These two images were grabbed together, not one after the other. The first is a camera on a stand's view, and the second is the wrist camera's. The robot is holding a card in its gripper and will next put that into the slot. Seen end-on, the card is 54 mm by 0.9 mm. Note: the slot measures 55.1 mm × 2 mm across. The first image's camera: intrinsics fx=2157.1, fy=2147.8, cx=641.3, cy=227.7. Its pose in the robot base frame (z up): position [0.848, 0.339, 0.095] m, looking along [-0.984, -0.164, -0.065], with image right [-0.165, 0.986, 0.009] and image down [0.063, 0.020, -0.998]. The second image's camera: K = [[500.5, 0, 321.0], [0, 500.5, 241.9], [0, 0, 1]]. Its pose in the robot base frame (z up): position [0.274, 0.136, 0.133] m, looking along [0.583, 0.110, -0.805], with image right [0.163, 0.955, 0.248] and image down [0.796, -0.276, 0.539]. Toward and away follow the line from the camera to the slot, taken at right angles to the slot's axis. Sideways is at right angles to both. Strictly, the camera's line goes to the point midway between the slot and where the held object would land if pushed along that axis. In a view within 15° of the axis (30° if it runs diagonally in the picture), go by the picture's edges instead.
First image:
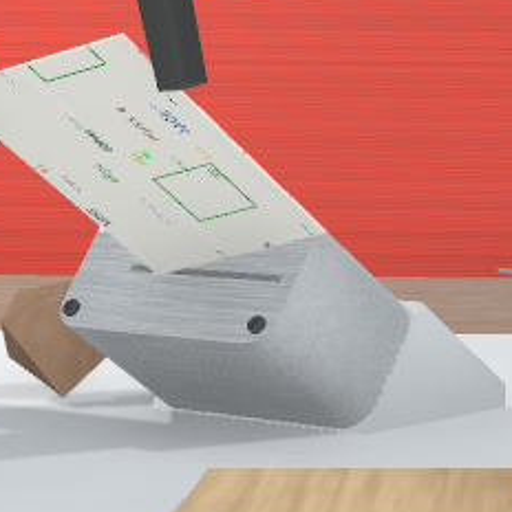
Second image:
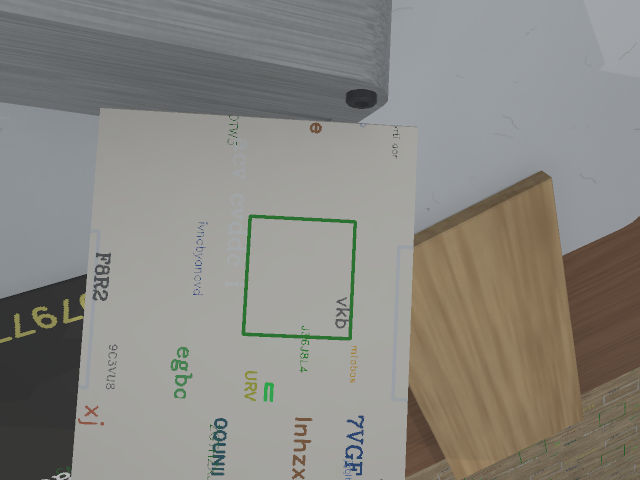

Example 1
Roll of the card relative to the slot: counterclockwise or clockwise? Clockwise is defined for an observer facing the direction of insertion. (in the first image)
Counterclockwise
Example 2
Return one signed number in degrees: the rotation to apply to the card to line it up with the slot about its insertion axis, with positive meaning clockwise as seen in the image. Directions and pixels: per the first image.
17
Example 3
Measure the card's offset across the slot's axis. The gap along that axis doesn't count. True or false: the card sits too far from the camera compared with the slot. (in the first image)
False
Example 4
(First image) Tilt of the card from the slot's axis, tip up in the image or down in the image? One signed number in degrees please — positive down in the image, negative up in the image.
0
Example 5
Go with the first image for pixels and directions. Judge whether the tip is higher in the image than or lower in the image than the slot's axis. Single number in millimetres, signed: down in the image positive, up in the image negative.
-10.3
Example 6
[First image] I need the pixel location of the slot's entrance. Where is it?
(204, 273)
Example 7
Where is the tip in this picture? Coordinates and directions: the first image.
(240, 253)
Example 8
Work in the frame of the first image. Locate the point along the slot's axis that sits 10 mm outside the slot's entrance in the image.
(181, 253)
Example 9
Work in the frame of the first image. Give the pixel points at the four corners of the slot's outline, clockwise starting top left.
(133, 264), (281, 275), (278, 281), (130, 270)
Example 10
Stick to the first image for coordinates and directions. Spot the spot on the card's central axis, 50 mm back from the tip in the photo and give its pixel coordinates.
(124, 147)
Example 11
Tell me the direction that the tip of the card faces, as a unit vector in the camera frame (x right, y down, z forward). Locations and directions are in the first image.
[0.44, 0.53, 0.72]
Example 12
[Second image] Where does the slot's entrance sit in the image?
(181, 96)
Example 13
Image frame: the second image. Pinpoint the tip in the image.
(261, 117)
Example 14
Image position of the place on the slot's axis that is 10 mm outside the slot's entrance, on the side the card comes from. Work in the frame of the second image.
(177, 153)
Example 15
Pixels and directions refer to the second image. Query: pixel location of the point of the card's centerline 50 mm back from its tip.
(244, 414)
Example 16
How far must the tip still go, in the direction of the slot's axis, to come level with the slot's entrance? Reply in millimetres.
3.1 mm
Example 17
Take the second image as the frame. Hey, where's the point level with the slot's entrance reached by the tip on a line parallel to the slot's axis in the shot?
(262, 99)
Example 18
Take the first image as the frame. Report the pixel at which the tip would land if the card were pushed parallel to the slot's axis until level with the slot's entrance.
(247, 259)
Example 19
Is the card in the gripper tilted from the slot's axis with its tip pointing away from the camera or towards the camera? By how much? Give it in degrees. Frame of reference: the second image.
0 degrees
